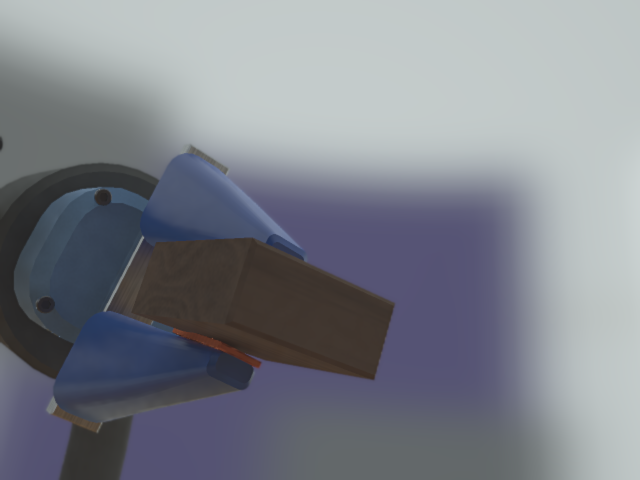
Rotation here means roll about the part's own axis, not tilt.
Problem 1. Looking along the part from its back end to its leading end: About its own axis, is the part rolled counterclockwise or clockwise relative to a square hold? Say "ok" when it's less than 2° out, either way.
Clockwise
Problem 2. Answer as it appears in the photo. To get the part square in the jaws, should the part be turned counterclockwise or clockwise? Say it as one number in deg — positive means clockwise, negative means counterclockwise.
+6.0
